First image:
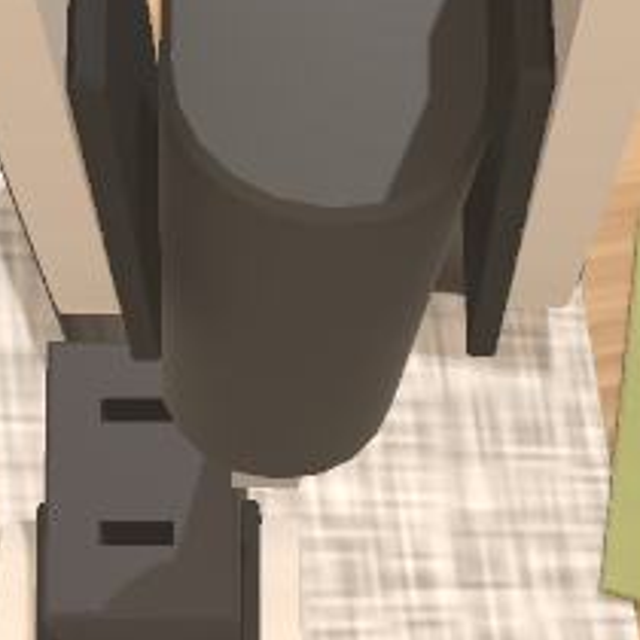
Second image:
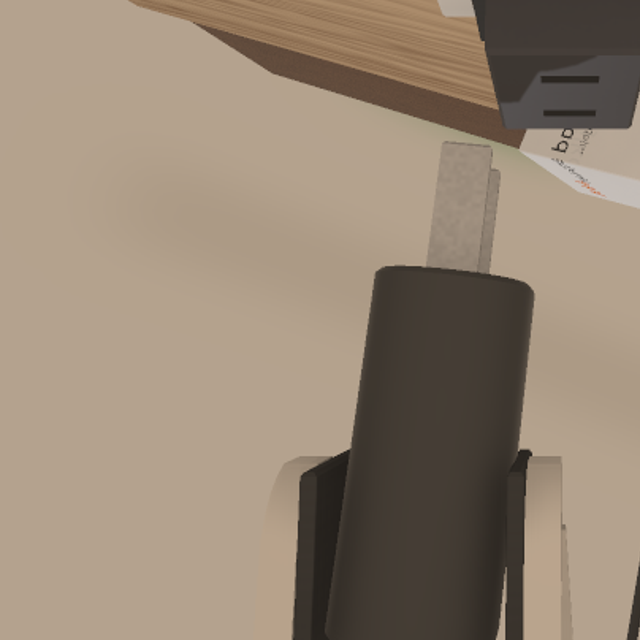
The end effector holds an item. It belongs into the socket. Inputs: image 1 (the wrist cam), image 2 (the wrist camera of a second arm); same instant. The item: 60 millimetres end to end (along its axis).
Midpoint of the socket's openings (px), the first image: (136, 471)
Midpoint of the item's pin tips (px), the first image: (263, 418)
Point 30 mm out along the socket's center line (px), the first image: (94, 348)
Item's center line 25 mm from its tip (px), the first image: (284, 296)
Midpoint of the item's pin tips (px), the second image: (473, 156)
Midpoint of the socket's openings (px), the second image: (569, 97)
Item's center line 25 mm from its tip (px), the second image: (450, 344)
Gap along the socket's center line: 7.4 mm
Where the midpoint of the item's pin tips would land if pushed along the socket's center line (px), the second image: (474, 103)
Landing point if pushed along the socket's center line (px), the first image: (266, 445)
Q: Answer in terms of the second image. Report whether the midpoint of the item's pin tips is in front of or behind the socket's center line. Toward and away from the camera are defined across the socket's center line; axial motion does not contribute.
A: Behind
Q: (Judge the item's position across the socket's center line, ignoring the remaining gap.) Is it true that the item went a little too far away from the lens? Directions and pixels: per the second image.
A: Yes
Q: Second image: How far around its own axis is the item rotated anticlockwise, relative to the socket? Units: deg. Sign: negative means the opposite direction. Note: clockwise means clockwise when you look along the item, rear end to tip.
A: 0
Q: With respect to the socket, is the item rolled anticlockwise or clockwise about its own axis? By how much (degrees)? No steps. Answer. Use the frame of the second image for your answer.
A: 0 degrees
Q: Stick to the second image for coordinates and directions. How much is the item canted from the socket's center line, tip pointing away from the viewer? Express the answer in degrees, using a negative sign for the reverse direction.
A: -2
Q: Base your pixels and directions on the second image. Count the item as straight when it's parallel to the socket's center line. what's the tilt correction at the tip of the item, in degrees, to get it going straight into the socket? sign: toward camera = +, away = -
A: -2°
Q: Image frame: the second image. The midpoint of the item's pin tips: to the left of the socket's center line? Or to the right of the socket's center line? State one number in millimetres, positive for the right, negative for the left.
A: -12.7
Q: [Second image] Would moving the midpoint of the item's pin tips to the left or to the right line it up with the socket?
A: Right
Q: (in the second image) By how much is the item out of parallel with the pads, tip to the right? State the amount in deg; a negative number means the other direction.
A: 6
